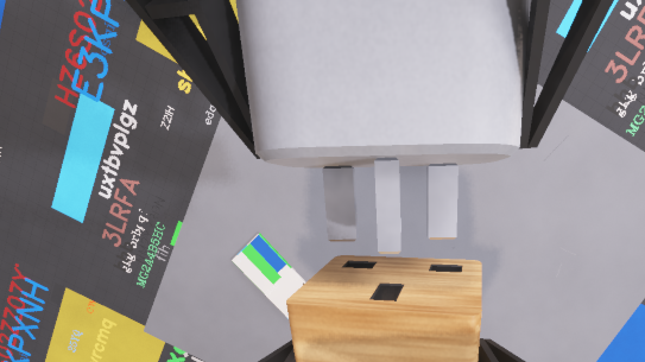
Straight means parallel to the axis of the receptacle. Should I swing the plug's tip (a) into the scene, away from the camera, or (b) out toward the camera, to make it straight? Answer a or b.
a
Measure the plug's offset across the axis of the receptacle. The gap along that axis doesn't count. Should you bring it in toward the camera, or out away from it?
Out away from it
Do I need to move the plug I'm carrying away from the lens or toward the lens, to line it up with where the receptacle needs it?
I need to move it away from the lens.
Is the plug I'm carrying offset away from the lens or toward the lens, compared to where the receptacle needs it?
It's offset toward the lens.
